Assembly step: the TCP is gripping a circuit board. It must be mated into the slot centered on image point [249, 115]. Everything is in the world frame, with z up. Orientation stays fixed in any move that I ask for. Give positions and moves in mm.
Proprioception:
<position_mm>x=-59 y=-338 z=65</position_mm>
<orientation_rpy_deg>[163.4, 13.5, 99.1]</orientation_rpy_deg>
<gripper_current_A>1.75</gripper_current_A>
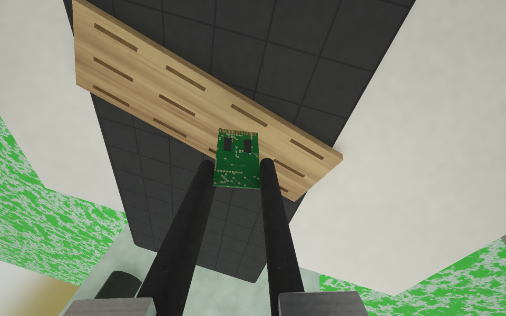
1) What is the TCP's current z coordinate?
65

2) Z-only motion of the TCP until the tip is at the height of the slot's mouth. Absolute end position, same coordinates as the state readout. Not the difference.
x=-59 y=-338 z=56
